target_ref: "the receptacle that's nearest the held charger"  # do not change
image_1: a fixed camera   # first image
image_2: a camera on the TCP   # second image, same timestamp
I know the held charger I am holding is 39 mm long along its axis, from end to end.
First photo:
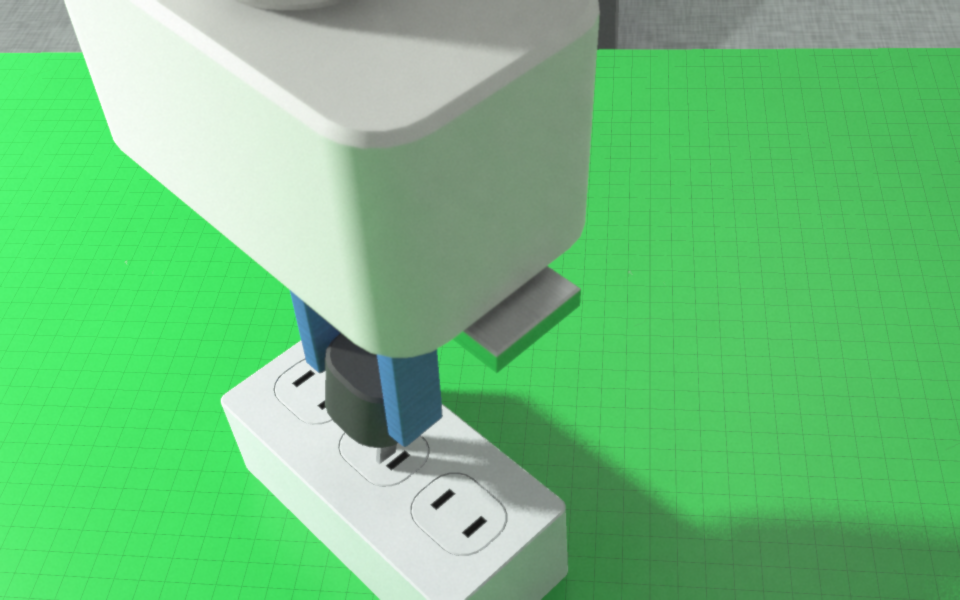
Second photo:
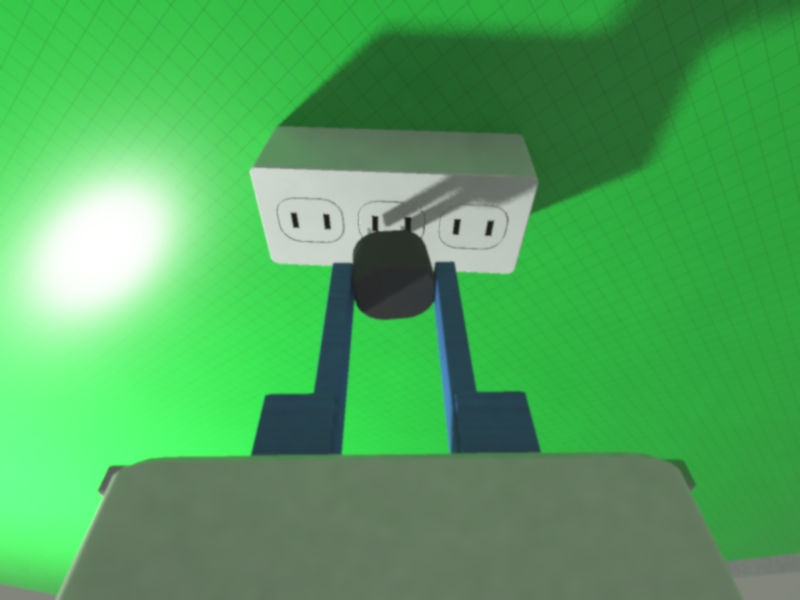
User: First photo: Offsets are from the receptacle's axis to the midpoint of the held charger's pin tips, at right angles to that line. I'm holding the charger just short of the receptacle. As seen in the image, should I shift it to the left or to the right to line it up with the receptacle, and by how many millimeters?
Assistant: To the right, 3.2 mm
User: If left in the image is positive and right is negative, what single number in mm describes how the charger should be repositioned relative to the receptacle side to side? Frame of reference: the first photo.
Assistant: -3.2 mm
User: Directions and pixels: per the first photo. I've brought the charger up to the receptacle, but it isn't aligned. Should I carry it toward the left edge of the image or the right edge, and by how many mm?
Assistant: The right edge, 3.2 mm
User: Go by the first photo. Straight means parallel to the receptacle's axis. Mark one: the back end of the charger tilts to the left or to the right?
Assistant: right
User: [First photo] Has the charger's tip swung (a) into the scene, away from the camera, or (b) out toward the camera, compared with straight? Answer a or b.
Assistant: a
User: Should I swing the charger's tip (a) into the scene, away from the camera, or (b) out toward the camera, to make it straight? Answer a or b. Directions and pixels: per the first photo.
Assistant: b
